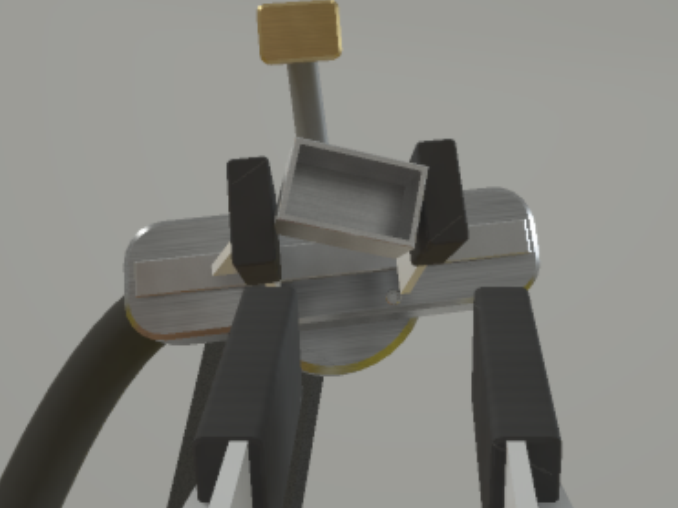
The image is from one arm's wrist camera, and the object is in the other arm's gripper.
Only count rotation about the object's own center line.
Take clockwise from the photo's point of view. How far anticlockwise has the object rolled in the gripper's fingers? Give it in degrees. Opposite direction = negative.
-17

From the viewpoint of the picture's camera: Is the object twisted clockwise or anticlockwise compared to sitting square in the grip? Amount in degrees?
17° clockwise

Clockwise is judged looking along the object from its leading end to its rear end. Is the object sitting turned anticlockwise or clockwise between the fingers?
clockwise

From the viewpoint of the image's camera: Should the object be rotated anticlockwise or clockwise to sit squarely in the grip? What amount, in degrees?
17° anticlockwise
